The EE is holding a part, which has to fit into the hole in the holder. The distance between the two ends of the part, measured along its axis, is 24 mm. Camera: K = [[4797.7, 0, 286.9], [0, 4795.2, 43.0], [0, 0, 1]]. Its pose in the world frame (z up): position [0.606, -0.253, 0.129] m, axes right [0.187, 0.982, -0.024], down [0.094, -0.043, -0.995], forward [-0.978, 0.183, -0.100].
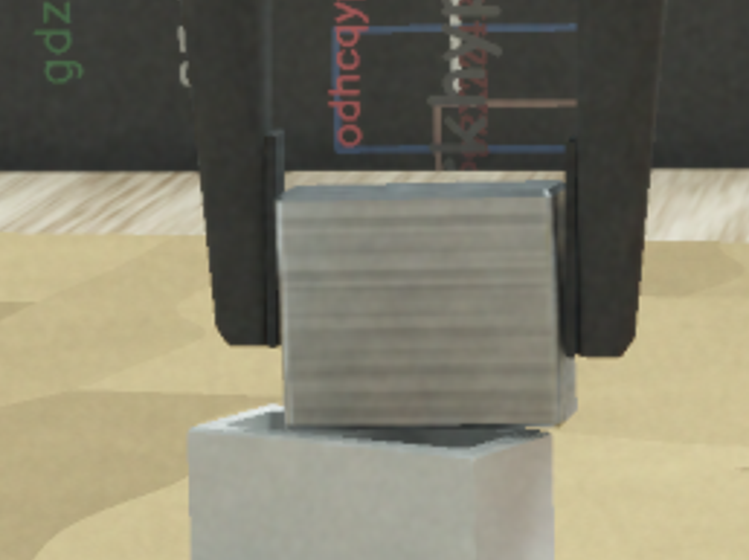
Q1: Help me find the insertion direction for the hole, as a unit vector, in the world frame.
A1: [0.00, 0.00, -1.00]
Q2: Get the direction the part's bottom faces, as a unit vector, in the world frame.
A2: [0.02, 0.02, -1.00]
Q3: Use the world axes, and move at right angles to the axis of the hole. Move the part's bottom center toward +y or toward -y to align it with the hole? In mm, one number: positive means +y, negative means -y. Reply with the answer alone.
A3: -6
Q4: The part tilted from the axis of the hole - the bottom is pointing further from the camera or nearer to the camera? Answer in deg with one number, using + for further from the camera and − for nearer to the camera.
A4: -1
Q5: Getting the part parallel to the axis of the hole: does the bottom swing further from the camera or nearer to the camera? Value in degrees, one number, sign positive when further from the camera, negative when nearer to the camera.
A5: 1
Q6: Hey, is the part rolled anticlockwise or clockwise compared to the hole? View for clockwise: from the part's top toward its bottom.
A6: anticlockwise
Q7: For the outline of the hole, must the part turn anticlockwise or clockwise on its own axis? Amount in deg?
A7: clockwise, 21 deg
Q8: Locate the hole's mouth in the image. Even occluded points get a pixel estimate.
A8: x=368, y=428
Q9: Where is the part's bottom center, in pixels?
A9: x=431, y=422
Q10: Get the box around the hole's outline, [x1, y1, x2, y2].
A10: [219, 409, 519, 449]
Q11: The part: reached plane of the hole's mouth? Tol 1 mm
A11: yes
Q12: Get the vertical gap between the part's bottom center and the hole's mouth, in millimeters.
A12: 1 mm
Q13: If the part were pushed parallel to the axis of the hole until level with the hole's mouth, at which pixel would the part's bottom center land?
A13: x=431, y=427
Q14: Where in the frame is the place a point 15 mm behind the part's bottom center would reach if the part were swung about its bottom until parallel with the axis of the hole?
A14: x=428, y=277
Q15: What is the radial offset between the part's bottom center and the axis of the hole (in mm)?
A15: 6 mm
